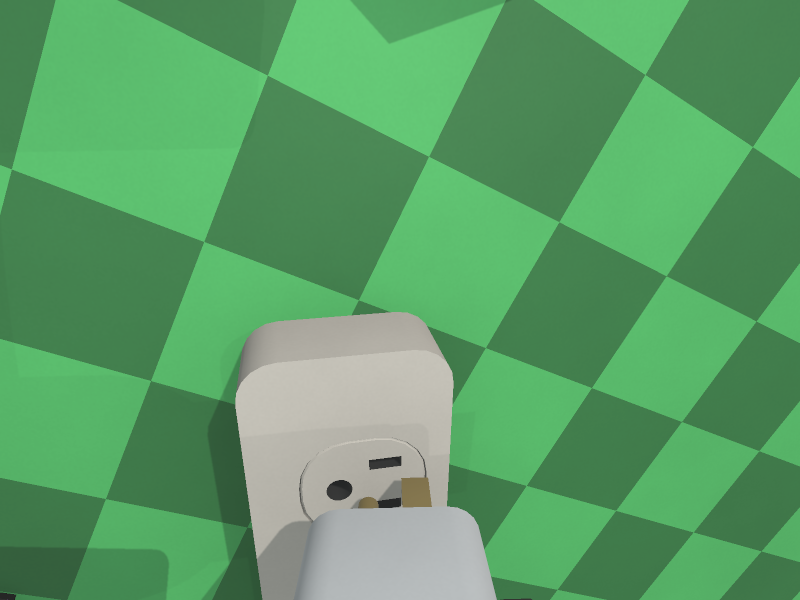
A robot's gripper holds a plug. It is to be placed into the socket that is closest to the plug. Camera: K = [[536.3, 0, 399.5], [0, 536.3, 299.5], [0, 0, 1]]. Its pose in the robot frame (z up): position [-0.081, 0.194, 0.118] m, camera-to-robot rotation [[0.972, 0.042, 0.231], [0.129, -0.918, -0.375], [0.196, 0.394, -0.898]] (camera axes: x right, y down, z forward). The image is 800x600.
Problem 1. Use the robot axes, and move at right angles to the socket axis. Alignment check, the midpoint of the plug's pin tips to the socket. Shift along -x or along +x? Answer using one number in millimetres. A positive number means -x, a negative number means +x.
6.9
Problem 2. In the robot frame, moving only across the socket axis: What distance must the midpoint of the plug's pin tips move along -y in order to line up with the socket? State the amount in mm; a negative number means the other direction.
-2.9
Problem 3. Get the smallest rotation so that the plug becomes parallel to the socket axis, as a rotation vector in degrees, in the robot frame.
[8, 11, 0]
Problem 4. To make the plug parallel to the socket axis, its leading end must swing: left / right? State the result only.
left
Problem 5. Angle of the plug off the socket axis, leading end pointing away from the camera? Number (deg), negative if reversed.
11
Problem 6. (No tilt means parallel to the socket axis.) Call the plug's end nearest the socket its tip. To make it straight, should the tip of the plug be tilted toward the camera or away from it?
The tip should be tilted 11° toward the camera.
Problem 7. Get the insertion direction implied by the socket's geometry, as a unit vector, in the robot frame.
[0.00, 0.00, -1.00]
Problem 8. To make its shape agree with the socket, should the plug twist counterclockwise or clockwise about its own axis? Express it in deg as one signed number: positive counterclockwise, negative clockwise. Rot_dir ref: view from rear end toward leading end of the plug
0
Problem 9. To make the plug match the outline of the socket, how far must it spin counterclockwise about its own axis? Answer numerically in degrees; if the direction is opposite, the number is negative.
0
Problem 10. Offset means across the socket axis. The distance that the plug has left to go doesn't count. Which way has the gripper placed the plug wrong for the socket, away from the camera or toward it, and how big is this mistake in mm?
Away from the camera, 4.7 mm.
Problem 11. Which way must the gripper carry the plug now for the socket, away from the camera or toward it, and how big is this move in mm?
Toward the camera, 4.7 mm.
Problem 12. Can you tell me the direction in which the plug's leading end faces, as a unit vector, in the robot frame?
[0.19, -0.14, -0.97]
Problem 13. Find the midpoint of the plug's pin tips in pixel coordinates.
[393, 503]
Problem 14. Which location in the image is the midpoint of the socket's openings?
[364, 486]
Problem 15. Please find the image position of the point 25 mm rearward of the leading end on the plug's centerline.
[394, 583]
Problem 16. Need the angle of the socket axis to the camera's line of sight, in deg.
43 deg
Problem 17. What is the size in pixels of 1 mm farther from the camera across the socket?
3.2
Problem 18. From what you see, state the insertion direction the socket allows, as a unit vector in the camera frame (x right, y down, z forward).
[-0.20, -0.39, 0.90]
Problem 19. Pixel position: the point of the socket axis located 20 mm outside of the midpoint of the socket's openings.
[377, 556]
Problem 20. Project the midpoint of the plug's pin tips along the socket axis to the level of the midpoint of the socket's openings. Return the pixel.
[391, 495]
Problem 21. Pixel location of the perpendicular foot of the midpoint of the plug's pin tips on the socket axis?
[365, 495]
